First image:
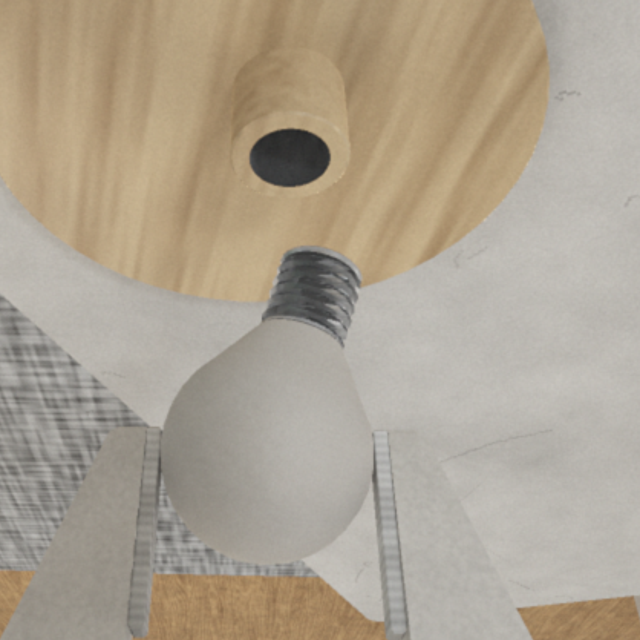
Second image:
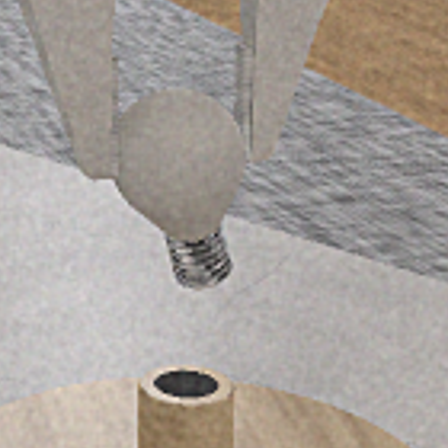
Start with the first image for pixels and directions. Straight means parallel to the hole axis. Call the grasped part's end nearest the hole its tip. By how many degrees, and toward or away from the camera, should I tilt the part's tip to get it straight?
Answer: 7 degrees, away from the camera.
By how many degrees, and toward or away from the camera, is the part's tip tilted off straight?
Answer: 7 degrees, toward the camera.
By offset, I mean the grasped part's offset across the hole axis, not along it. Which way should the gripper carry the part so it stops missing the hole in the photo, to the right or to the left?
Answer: It should carry it to the left.
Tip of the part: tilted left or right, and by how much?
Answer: Right by 17°
